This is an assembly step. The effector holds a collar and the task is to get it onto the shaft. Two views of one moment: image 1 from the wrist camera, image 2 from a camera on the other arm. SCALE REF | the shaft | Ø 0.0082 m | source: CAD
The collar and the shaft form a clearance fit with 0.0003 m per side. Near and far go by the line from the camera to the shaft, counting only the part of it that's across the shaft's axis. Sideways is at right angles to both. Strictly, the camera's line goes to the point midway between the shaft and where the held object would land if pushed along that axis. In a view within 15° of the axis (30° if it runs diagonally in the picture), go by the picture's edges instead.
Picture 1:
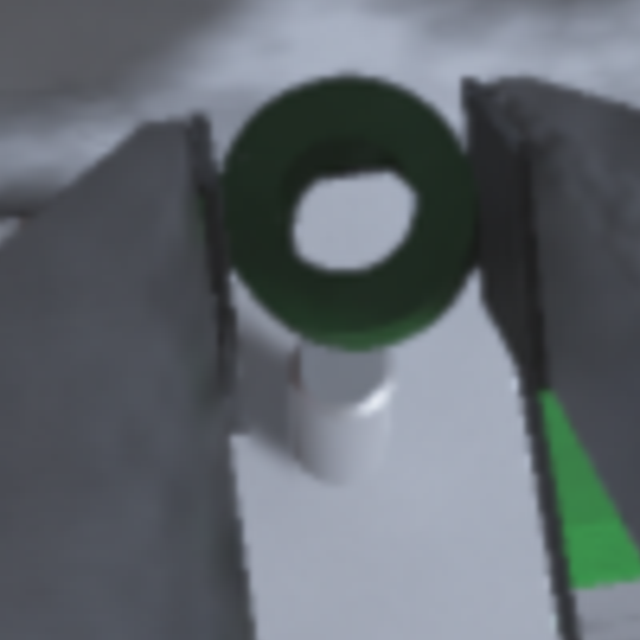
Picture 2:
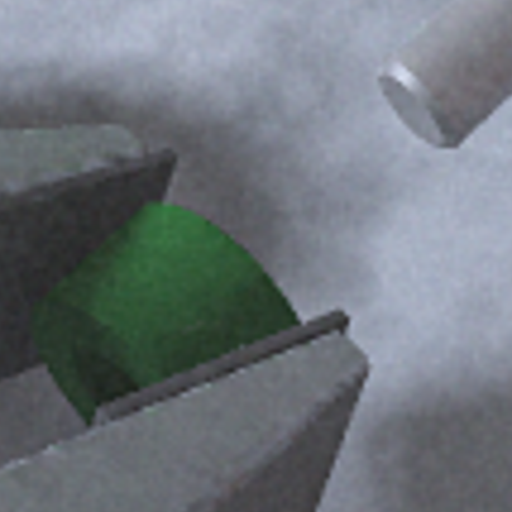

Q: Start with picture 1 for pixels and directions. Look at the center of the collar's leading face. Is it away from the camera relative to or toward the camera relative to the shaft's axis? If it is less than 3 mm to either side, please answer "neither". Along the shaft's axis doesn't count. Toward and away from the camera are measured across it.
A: Away
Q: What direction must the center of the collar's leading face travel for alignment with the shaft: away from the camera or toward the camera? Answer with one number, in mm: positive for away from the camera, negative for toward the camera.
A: -5
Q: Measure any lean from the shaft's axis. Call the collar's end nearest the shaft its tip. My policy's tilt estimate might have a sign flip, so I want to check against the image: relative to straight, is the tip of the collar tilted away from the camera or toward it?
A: The tip is tilted away from the camera.
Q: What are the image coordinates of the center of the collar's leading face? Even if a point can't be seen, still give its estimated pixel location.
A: (358, 228)
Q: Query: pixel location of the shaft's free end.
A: (343, 364)
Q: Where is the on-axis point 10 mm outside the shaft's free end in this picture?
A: (346, 325)
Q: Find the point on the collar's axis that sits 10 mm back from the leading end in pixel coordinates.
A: (344, 202)
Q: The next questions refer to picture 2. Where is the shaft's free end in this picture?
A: (410, 110)
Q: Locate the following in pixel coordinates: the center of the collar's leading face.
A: (225, 297)
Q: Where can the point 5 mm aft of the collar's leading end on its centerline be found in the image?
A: (174, 347)
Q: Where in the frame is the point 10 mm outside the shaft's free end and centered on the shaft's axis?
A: (304, 204)
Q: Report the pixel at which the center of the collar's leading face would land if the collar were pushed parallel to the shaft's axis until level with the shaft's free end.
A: (407, 134)
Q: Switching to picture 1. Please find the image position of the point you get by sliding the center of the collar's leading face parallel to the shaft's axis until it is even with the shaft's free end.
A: (353, 304)
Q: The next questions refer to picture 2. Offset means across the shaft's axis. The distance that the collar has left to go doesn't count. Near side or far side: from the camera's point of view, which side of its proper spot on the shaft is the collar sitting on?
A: Far side
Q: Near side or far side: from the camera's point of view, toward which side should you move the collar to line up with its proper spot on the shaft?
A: Near side
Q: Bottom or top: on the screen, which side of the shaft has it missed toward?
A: bottom
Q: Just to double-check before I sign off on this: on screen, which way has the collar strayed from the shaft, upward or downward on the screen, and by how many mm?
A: Downward, 1 mm
